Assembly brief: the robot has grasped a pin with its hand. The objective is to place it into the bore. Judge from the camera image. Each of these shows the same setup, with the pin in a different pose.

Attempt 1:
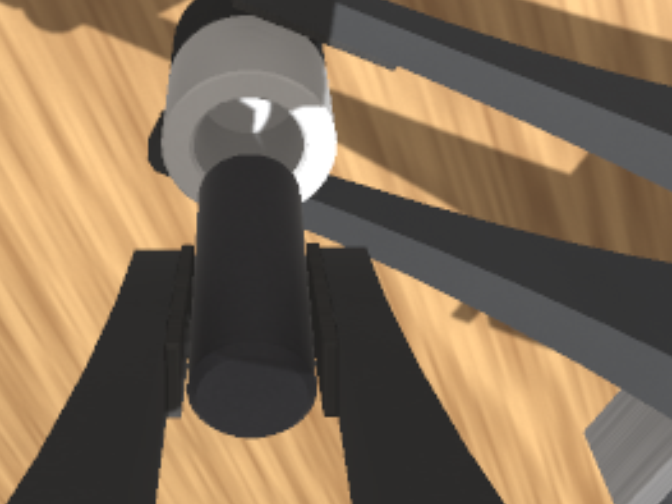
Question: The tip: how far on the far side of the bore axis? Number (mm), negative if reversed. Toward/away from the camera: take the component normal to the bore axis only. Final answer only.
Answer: 0
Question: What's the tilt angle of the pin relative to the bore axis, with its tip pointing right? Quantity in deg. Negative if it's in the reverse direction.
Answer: 0.0
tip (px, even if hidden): [249, 192]
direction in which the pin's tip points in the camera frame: [-0.01, -0.46, 0.89]
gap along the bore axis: 11 mm

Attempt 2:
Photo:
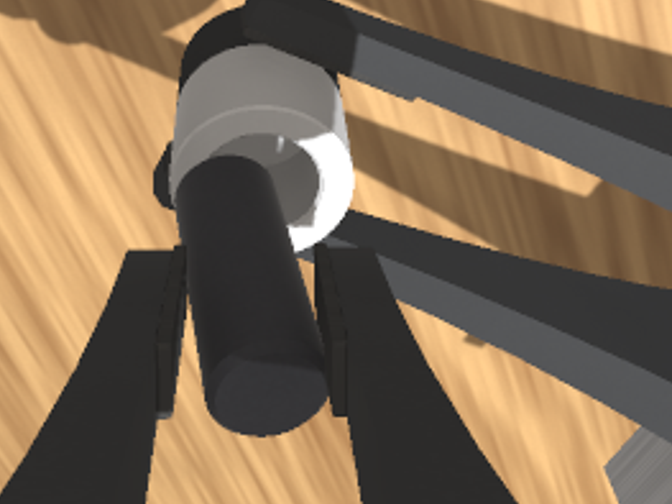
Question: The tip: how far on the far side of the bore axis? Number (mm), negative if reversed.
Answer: 0
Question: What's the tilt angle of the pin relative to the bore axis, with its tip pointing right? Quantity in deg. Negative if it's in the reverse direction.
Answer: -8.4
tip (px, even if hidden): [224, 194]
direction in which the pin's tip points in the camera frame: [-0.16, -0.45, 0.88]
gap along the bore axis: 2 mm

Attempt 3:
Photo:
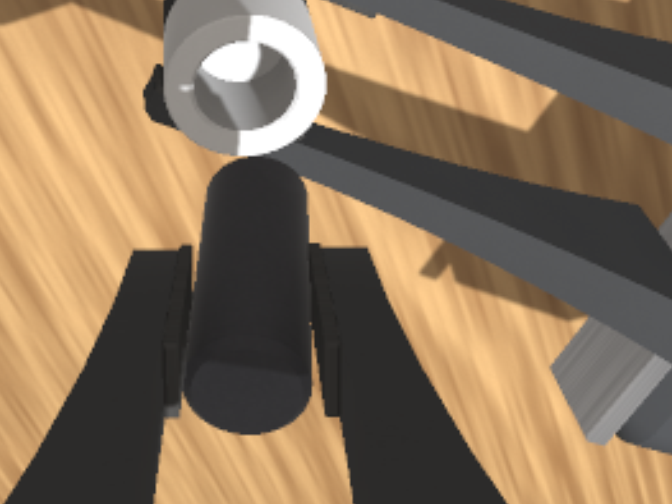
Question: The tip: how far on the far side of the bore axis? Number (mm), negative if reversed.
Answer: +2
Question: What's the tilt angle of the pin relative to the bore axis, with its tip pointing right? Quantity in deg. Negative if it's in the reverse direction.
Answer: +5.8
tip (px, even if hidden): [257, 195]
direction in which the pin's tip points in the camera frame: [0.03, -0.43, 0.90]
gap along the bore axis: 25 mm

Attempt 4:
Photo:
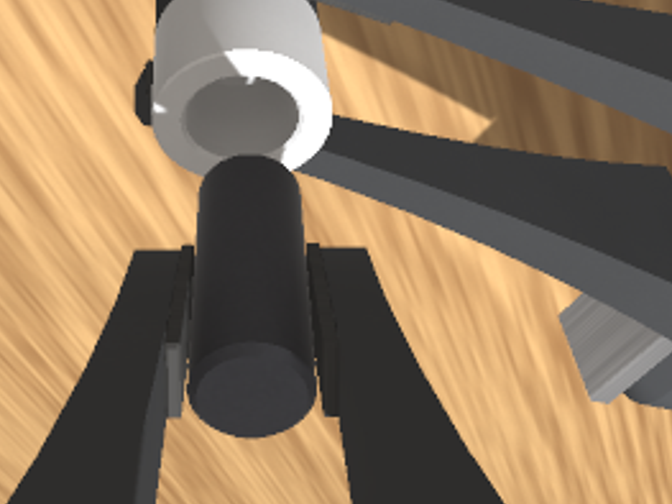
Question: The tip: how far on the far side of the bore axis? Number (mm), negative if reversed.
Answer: +4
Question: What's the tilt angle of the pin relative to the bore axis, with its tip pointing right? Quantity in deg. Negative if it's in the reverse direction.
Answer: +1.5
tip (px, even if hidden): [249, 192]
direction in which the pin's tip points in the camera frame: [-0.01, -0.46, 0.89]
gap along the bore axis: 9 mm

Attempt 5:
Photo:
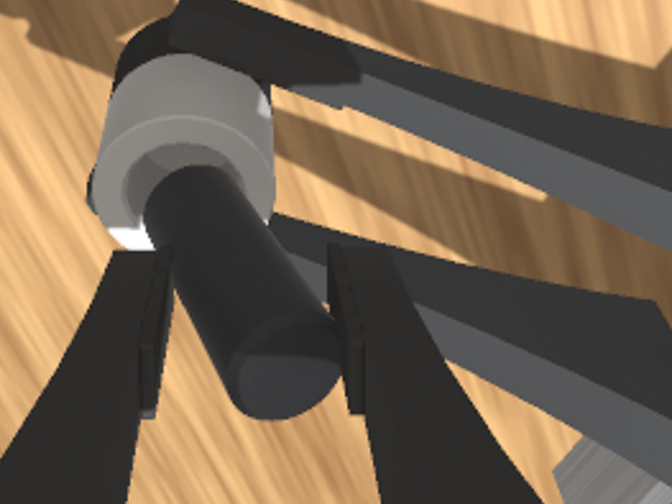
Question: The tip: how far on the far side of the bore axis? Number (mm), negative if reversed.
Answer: 0
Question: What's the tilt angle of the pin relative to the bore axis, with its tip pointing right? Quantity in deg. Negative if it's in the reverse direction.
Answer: -18.6
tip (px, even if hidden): [191, 207]
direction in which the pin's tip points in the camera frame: [-0.34, -0.33, 0.88]
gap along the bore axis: 3 mm

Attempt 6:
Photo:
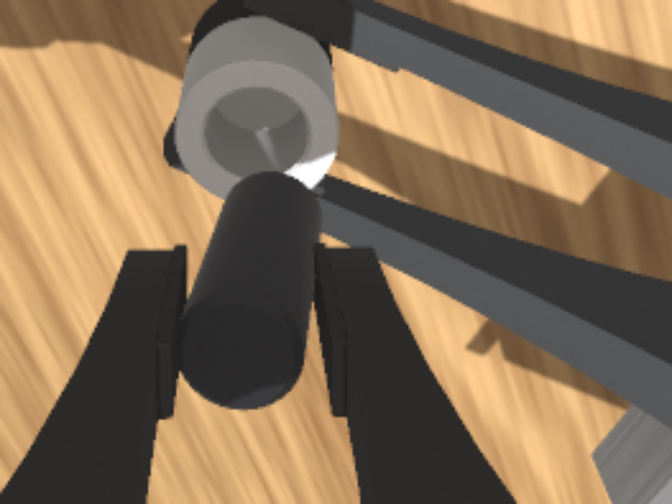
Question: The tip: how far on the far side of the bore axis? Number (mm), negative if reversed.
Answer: +1
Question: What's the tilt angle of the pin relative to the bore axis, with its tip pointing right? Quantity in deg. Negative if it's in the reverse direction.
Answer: +5.5
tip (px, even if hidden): [272, 216]
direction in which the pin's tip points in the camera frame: [0.12, -0.23, 0.97]
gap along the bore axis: 20 mm

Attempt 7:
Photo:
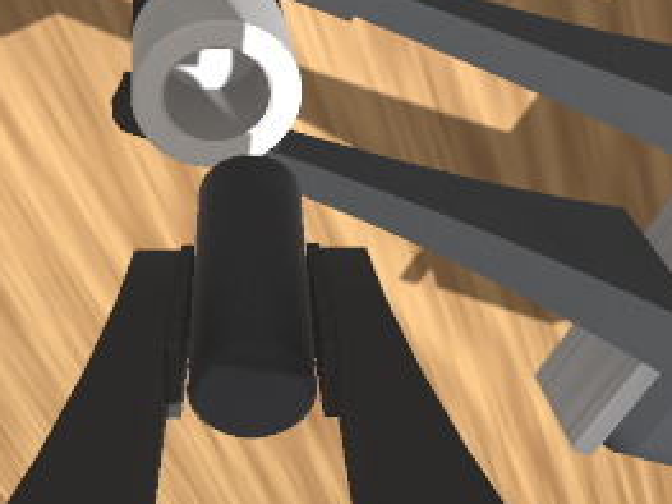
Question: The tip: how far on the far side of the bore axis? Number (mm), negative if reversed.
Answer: +5
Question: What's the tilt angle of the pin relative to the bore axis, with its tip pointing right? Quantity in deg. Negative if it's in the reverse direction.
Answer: +4.9
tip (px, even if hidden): [249, 192]
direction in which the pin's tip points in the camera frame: [-0.01, -0.46, 0.89]
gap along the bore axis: 18 mm

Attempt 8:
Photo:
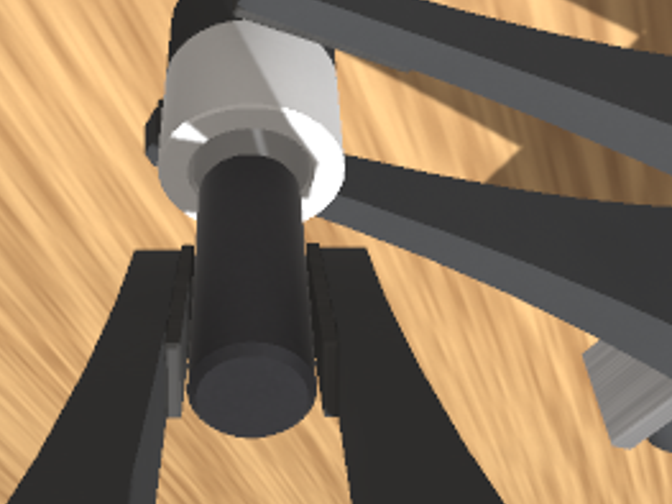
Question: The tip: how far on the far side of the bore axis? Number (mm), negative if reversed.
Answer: +2
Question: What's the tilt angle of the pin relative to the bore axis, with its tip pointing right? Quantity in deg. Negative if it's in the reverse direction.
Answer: -0.6
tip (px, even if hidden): [249, 192]
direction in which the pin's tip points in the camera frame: [-0.01, -0.46, 0.89]
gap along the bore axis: 2 mm
